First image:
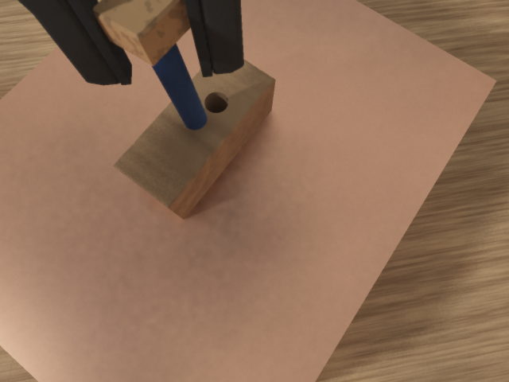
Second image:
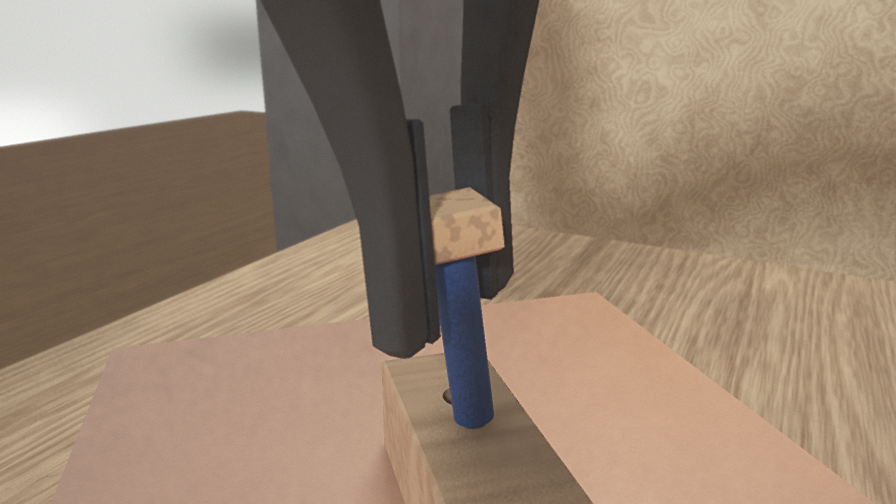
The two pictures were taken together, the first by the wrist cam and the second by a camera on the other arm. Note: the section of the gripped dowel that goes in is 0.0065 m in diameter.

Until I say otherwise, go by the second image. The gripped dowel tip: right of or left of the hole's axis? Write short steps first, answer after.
Tip at [474, 420], hole at [462, 395]
Gap along the axis ≈ 0.4 mm
Pushed straight in, it lands at [474, 422]
Its miss has a component of 12.7 px right
Scale that way ≈ 6.02 px/mm
Offset = 12.7 / 6.02 = 2.1 mm
Answer: Right

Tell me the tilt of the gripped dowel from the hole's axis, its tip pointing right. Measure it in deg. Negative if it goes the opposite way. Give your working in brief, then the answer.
Tip at [474, 420]
30 mm back along its center line: [451, 246]
If it were straight, that would be at [478, 242]
The difference has a component of 26.7 px left
At about 6.9 px/mm, that's 26.7 / 6.9 = 3.9 mm
Its upper end leans asin(3.9 / 30) = 7° that way, so its tip points right
Answer: 7

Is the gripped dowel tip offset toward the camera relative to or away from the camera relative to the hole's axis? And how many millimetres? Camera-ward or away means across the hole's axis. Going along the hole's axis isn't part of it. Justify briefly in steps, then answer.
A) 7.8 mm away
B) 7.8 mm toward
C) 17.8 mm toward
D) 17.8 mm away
The second image: tip at [474, 420], hole at [462, 395]
The first image: tip at [196, 121], hole at [216, 102]
Let g be the gap along the axis, d the offset away from the second image's camera, and s the offset to the right in the second image
s ≈ 2.1 mm
In the second image it looks -3.8 mm out along the axis: 0.85 g + 0.52 d - 0.01 s = -3.8
In the first image it looks -6.4 mm across the axis (right is positive): 0.92 d + 0.39 s = -6.4
Solving: g = 0.4 mm, d = -7.8 mm
Answer: B

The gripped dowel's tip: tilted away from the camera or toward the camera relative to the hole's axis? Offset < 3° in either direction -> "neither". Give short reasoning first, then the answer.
If it were straight, the gripped dowel would be seen about 57° from end-on
It's seen about 55° from end-on
Its upper end leans 57 - 55 = 2° toward the camera, so its tip points away from the camera
Answer: neither

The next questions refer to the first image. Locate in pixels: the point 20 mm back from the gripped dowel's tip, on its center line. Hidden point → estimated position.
[171, 70]

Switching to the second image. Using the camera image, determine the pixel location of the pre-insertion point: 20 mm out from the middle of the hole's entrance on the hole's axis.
[463, 288]

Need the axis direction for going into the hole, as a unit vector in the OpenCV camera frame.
[0.00, 0.95, 0.33]

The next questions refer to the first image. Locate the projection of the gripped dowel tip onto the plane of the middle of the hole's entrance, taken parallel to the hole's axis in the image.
[196, 122]

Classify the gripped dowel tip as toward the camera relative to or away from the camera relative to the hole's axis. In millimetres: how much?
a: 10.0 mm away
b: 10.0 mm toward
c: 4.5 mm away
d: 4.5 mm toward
d

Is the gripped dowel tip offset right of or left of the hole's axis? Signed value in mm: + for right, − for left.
-6.8

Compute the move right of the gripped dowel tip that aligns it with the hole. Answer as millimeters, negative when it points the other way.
6.8
